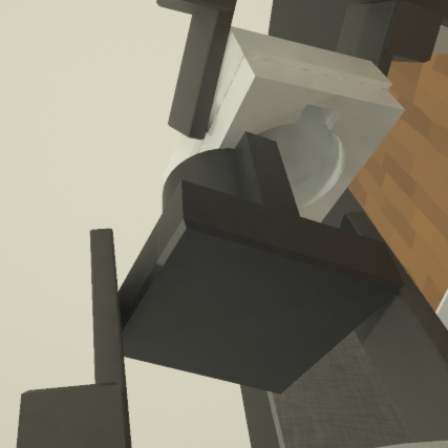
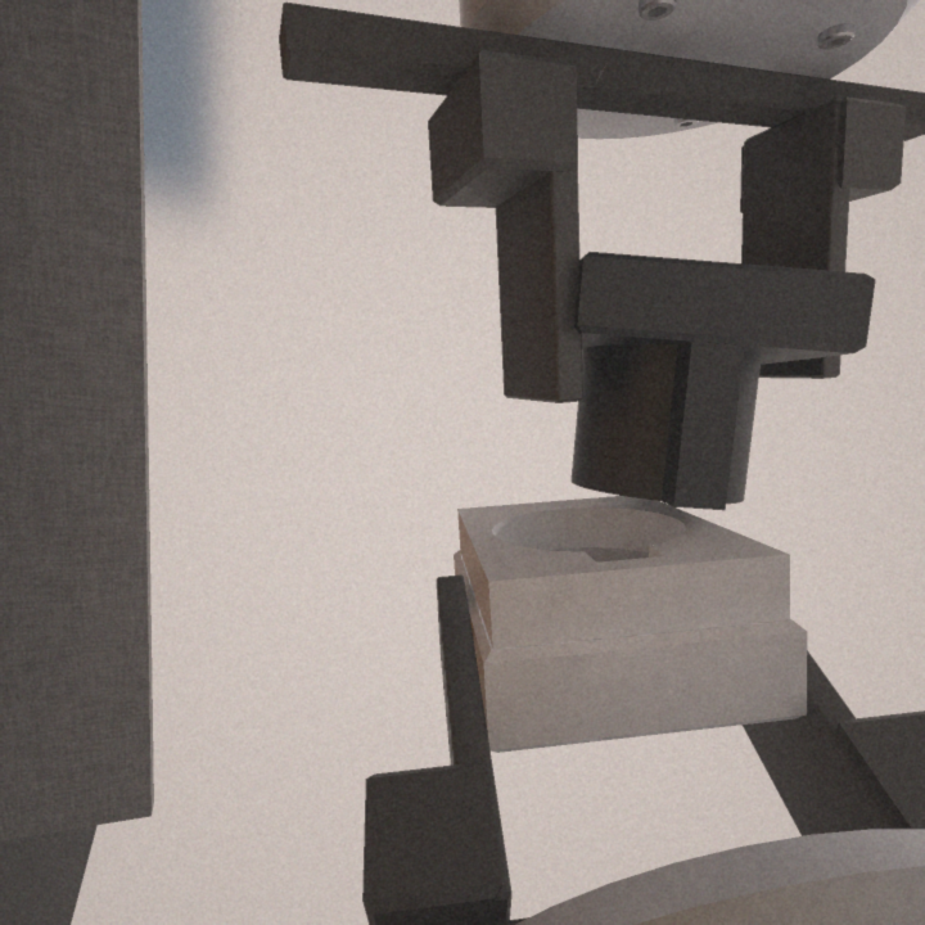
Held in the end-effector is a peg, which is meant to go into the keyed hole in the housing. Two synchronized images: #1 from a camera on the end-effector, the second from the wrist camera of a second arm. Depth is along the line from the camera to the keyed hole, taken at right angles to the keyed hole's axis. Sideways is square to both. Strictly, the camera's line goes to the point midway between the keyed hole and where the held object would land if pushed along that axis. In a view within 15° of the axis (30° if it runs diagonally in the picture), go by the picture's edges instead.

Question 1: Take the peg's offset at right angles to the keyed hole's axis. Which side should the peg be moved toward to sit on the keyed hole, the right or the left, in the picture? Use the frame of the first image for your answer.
right
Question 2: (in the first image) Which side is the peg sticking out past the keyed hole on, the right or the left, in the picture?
left
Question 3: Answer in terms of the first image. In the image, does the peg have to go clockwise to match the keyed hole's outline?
No.
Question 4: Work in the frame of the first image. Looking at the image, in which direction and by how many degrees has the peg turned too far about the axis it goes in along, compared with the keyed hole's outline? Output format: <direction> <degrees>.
clockwise 4
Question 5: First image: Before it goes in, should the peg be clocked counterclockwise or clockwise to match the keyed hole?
counterclockwise
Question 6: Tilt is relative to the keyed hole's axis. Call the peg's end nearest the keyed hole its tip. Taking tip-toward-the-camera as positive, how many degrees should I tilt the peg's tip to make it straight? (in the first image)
5 degrees
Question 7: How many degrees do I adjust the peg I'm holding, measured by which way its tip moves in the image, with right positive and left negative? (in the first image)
-6°
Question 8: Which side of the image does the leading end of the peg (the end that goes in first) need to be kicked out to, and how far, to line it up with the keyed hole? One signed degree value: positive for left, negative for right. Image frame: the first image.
6°
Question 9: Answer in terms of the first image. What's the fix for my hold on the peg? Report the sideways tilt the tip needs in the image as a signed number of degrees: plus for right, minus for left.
-6°
